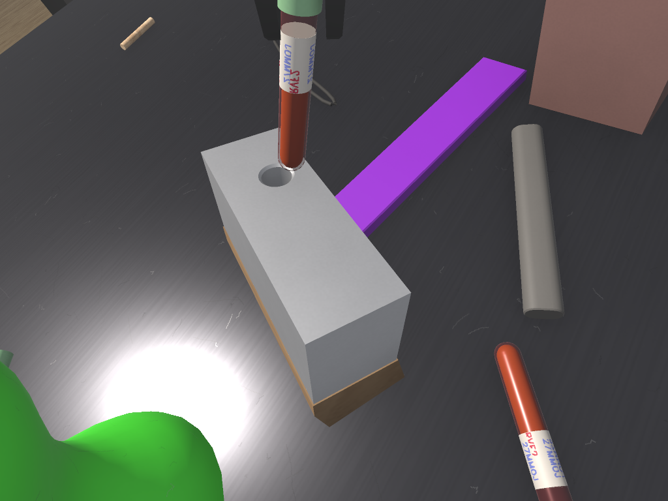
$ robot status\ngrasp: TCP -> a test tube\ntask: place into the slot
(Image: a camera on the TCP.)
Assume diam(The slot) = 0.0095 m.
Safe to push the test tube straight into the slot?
Not yet. Tilt the test tube's tail end 8° left and 2° to the far side, pivoting on its tip. Shift the test tube 4.7 mm left and 1.2 mm to the far side. Then slide it straight in.
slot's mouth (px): [276, 174]
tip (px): [291, 167]
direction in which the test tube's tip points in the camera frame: [-0.12, 0.64, 0.76]
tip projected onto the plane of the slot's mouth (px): [291, 175]
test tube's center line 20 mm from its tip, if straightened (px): [284, 108]
